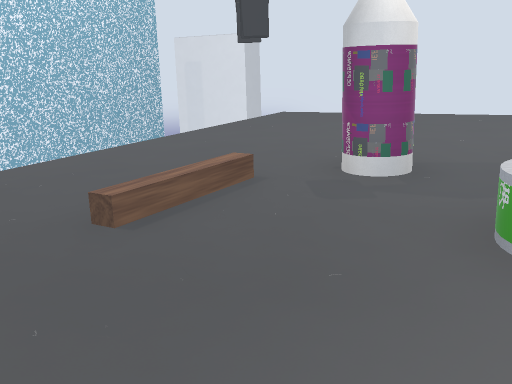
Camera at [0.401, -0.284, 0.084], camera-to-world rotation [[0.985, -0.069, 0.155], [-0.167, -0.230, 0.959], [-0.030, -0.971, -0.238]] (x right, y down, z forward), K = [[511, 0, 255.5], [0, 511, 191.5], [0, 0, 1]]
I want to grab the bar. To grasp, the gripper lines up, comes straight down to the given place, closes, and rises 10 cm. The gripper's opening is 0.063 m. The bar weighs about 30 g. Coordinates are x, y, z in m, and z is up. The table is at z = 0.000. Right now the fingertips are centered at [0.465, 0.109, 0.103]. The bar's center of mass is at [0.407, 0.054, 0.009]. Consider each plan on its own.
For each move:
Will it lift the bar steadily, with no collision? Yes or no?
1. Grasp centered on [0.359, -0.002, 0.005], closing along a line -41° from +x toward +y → Yes
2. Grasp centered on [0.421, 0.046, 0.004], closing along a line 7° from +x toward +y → No
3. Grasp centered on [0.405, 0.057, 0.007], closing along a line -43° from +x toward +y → Yes
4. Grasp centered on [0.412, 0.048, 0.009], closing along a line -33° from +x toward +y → Yes
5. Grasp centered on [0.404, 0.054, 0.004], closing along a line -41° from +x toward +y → Yes
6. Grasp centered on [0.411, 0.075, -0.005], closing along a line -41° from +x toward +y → No
